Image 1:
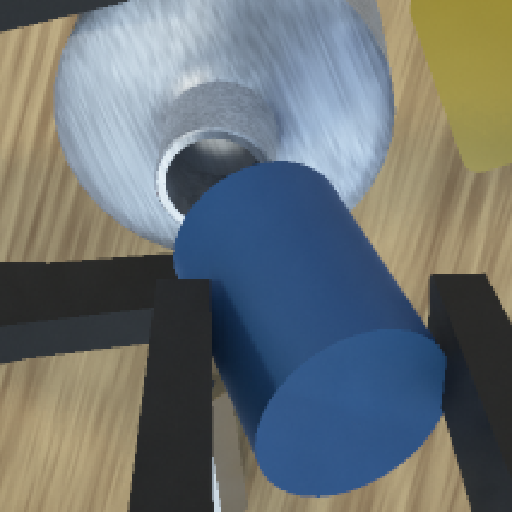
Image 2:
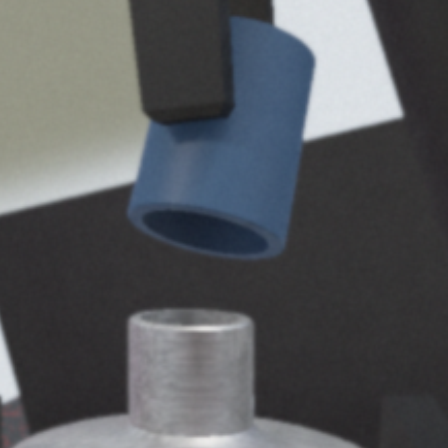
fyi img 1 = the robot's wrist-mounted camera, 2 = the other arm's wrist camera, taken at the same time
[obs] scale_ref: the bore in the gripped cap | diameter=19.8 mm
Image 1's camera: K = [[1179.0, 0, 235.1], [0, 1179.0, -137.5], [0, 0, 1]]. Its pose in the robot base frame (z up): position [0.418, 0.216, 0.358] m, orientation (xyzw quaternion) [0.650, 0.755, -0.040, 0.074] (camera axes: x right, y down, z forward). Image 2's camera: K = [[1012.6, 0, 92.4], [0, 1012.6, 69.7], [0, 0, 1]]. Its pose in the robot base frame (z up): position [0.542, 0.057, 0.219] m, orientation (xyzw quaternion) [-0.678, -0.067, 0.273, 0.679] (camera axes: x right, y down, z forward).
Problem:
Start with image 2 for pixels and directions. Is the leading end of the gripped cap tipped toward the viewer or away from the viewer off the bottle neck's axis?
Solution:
Toward
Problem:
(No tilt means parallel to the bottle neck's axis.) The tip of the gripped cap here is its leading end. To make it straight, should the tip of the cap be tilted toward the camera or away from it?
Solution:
The tip should be tilted 19.8° away from the camera.
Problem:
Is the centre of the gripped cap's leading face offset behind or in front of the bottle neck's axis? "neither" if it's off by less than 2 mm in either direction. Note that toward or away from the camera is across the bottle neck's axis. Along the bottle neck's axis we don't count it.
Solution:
Behind
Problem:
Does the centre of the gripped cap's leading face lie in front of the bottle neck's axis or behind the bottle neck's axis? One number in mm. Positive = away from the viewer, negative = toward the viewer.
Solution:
6
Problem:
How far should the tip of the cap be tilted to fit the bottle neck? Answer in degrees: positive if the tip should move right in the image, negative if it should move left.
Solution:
+11.8°
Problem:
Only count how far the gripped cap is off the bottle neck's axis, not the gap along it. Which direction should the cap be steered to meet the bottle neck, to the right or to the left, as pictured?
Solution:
It should be steered to the left.
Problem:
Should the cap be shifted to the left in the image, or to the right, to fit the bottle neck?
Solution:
It should be shifted to the left.
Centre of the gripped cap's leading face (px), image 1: [258, 235]
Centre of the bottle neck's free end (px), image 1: [215, 183]
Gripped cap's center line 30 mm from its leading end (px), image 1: [350, 404]
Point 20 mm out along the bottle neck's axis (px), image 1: [206, 268]
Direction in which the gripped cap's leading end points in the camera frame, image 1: [-0.33, -0.37, 0.87]
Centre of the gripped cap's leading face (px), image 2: [204, 233]
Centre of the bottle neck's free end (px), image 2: [190, 318]
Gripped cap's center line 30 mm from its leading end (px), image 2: [240, 60]
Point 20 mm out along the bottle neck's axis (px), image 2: [189, 181]
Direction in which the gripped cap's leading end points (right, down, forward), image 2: [-0.24, 0.89, -0.39]
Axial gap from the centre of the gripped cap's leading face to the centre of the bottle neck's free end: 12 mm
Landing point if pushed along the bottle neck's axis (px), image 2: [205, 312]
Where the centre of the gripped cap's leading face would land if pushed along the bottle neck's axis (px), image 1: [260, 186]
